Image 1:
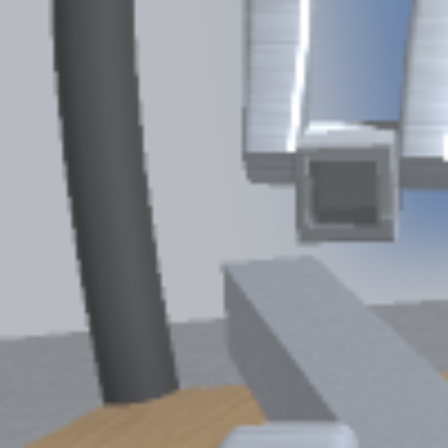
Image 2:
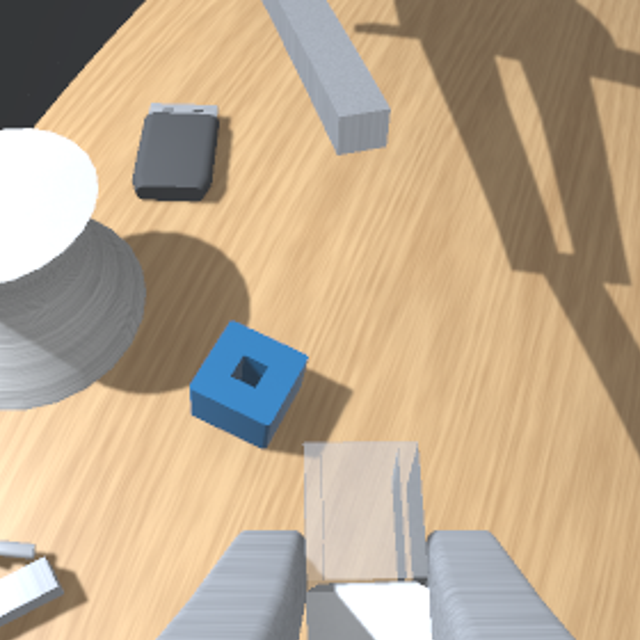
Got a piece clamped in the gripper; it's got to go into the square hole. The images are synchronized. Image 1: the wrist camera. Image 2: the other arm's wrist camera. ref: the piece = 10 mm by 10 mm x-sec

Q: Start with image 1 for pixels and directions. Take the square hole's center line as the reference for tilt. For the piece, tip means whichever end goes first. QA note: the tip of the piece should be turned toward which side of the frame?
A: Right
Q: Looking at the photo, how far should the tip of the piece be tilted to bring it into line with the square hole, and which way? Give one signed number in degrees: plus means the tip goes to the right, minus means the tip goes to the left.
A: 16°
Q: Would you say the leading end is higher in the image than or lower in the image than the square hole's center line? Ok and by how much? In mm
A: Lower, 0.4 mm
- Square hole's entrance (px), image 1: (344, 194)
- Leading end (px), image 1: (270, 304)
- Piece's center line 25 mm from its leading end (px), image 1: (314, 360)
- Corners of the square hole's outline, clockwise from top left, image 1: (309, 162), (377, 160), (379, 226), (311, 228)
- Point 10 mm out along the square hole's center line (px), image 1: (340, 205)
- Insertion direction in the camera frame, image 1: [0.00, -0.32, 0.95]
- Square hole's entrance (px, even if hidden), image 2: (358, 464)
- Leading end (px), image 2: (363, 132)
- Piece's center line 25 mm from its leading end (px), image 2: (325, 61)
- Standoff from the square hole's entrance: 70.6 mm
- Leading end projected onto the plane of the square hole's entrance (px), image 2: (384, 464)
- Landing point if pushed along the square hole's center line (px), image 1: (319, 197)
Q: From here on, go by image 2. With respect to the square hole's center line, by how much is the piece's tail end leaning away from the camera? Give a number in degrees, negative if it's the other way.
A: -2
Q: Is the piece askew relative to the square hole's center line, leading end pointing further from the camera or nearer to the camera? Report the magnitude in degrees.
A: Further, 2°
